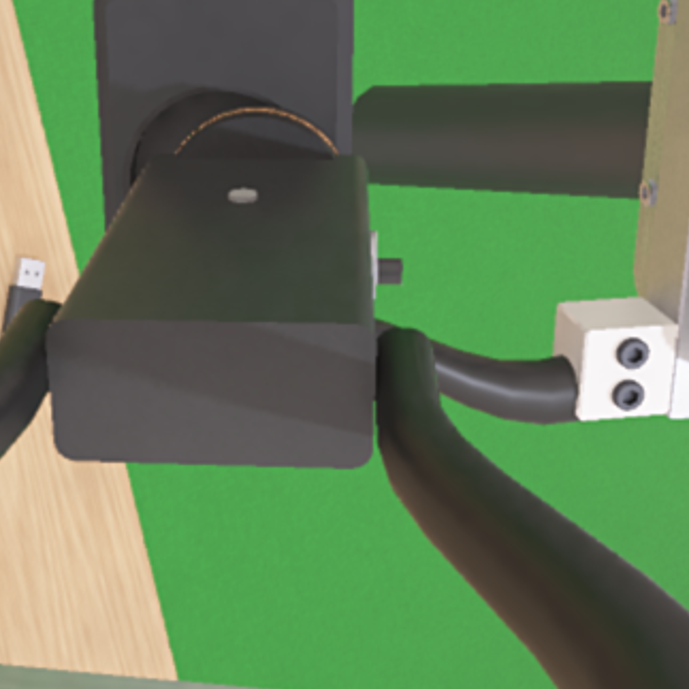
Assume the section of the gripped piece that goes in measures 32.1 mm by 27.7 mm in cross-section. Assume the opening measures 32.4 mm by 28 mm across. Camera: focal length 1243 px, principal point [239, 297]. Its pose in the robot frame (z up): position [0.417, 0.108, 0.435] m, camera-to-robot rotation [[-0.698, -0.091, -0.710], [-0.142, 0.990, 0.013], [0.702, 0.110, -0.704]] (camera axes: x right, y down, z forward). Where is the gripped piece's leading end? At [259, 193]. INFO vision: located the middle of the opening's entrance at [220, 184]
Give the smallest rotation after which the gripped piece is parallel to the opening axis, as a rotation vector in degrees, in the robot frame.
[0, 0, 0]
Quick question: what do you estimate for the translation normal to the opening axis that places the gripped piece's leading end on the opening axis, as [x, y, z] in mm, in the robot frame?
[4.2, -0.5, -4.3]
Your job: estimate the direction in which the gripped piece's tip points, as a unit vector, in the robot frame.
[-0.69, -0.35, -0.64]
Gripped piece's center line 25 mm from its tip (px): [246, 246]
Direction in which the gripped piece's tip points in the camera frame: [0.08, -0.36, 0.93]
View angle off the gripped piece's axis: 17°
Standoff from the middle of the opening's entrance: 0.2 mm
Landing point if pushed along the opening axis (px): [259, 193]
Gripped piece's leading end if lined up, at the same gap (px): [220, 184]
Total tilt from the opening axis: 0°
